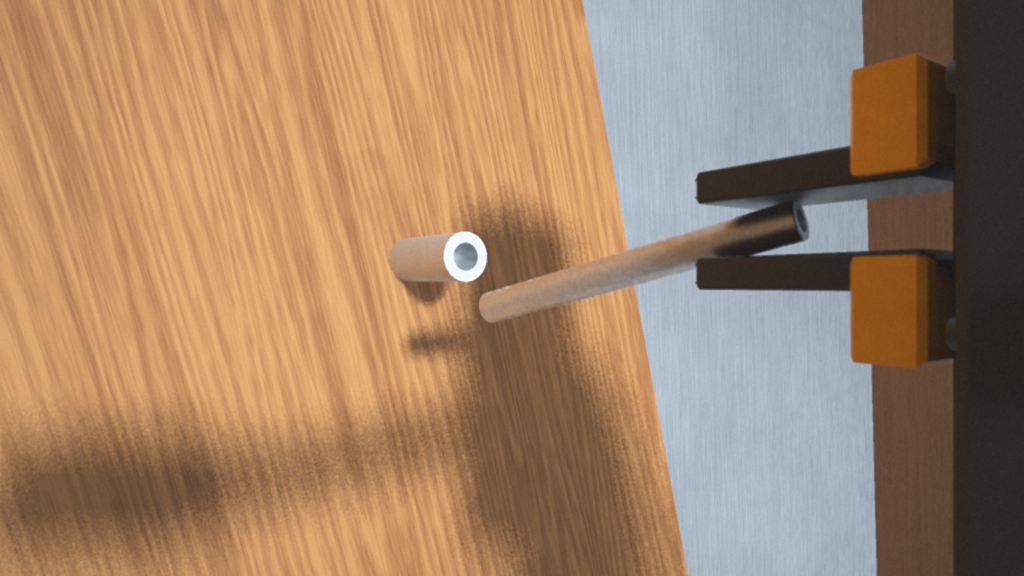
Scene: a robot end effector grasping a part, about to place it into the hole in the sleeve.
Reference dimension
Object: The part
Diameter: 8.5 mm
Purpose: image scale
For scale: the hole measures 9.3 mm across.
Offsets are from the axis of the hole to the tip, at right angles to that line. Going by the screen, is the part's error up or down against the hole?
The error is down on the screen.
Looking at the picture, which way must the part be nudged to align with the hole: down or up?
Up
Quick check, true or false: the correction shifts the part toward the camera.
False
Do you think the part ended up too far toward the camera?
Yes
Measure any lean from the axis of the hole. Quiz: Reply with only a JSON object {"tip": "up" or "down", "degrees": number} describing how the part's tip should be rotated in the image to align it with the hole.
{"tip": "up", "degrees": 13.2}
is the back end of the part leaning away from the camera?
yes
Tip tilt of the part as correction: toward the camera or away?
As correction, the tip should be tilted 14.2° away from the camera.
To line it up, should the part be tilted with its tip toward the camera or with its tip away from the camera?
Tilt it 14.2° with its tip away from the camera.
